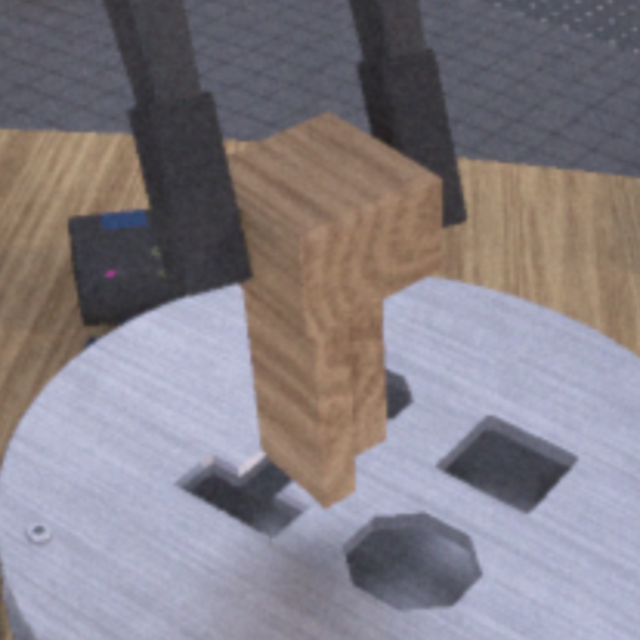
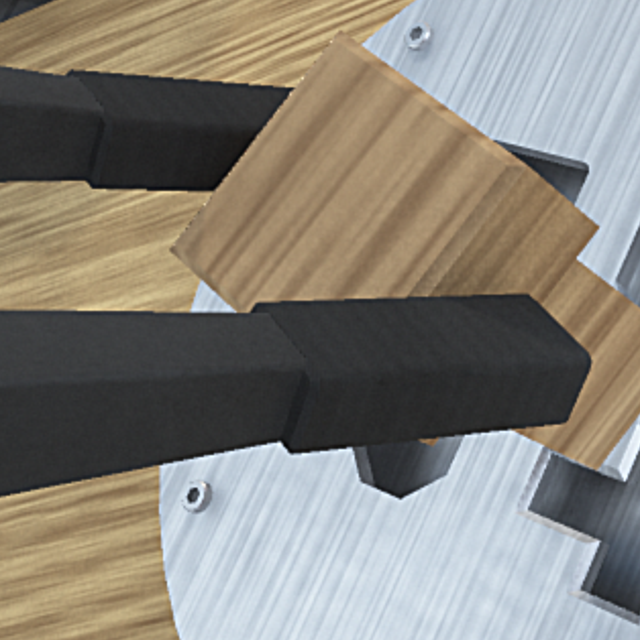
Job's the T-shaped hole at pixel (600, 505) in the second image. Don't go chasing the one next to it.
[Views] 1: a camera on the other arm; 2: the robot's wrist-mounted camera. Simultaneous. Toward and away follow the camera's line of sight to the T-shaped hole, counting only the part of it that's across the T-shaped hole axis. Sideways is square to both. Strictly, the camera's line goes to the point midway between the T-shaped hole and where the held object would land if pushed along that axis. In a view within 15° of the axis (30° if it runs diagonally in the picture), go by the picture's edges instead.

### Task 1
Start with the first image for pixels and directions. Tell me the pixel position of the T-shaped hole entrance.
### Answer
(261, 478)
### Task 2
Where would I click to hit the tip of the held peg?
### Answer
(335, 454)
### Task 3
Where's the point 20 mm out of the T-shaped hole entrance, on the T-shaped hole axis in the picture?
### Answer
(263, 389)
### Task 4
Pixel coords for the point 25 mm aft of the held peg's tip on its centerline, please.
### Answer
(328, 340)
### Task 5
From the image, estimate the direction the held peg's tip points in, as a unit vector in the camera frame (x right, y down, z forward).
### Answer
[0.18, 0.68, 0.71]
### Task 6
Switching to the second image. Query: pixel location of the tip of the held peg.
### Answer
(589, 365)
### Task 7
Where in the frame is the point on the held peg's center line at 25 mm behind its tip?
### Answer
(496, 307)
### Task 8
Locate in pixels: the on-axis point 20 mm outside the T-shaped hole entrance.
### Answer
(518, 463)
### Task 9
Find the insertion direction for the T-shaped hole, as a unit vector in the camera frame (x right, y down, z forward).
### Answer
[0.44, 0.38, 0.81]
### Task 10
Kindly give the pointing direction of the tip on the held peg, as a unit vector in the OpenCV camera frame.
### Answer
[0.36, 0.32, 0.88]
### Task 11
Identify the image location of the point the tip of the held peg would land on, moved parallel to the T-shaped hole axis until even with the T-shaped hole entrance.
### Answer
(635, 396)
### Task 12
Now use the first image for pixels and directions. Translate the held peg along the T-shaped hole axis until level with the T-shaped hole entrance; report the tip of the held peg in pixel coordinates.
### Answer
(331, 508)
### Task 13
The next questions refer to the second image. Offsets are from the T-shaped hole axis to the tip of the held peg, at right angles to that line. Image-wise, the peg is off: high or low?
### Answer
High
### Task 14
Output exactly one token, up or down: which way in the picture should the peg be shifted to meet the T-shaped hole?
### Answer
down
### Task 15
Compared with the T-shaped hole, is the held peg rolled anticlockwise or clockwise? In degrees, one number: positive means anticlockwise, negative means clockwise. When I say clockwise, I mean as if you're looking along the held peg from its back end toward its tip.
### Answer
-17
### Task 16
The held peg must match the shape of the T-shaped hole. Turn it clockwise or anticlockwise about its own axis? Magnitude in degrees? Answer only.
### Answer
17° anticlockwise
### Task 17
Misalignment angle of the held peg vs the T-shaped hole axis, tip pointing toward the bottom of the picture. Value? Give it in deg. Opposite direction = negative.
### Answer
-1
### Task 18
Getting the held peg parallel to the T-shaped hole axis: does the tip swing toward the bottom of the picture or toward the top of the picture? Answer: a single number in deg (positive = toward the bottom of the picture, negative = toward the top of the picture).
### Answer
1
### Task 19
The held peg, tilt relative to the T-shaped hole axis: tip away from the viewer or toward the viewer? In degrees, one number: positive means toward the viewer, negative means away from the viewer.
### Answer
-7
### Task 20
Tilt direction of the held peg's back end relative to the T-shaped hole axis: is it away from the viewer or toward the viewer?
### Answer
Toward
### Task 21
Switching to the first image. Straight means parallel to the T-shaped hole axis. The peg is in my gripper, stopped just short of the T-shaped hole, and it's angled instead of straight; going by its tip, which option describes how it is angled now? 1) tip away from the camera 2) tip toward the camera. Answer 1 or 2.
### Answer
1
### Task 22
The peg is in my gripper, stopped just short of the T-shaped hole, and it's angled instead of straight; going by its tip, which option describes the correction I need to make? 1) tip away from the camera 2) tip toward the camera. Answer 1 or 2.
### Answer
2
